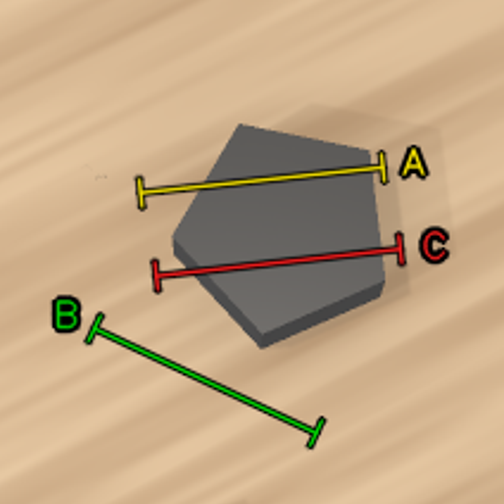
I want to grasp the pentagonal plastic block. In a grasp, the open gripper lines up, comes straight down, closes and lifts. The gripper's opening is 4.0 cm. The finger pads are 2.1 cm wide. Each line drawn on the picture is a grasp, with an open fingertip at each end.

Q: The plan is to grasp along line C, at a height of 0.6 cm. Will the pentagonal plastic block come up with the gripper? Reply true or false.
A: true
